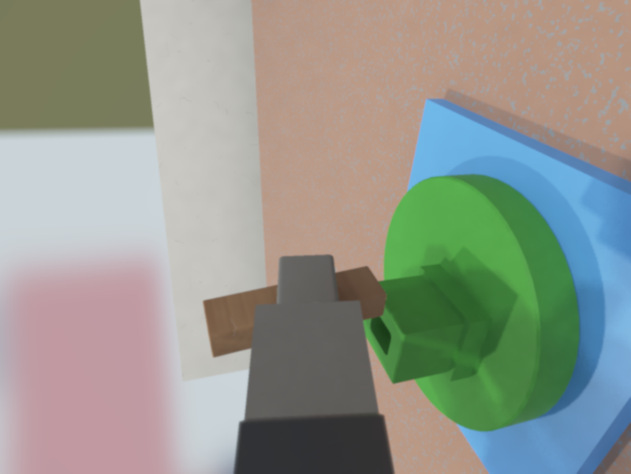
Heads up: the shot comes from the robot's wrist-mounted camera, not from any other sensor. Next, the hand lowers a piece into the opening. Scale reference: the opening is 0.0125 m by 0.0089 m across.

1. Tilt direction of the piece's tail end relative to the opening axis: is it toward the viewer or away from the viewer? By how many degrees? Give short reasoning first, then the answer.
If it were straight, the piece would be seen about 66° from end-on
It's seen about 68° from end-on
Its tail end leans 68 - 66 = 2° away from the viewer, so its tip points toward the viewer
Answer: 2° away

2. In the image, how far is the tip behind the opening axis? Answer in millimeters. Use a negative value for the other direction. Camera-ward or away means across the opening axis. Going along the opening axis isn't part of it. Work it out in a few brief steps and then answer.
Tip at [375, 290], opening at [380, 331]
Gap along the axis ≈ 8.5 mm
Pushed straight in, it lands at [404, 285]
Its miss has a component of 32.8 px toward the viewer
Scale that way ≈ 1.59 px/mm
Offset = 32.8 / 1.59 = 20.6 mm
Answer: -20.6

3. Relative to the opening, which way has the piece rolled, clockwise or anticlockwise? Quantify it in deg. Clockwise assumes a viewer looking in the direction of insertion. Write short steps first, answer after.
Across its tip, its midline runs from [365, 275] to [385, 306]
Matched to the opening, that would run from [365, 276] to [385, 304]
So it's rolled about 4° clockwise
Answer: 4° clockwise

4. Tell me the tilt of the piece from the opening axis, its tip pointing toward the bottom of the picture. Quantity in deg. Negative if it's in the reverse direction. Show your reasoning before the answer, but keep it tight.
Tip at [375, 290]
30 mm back along its center line: [257, 317]
If it were straight, that would be at [256, 307]
The difference has a component of 9.6 px toward the bottom of the picture
At about 4.38 px/mm, that's 9.6 / 4.38 = 2.2 mm
Its tail end leans asin(2.2 / 30) = 4° that way, so its tip points toward the top of the picture
Answer: -4
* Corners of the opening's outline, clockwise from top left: [373, 306], [392, 335], [386, 357], [369, 328]
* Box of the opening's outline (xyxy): [369, 306, 392, 357]
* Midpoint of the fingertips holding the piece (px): [307, 297]
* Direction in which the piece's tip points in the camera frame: [0.95, -0.17, 0.28]
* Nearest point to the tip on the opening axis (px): [353, 336]
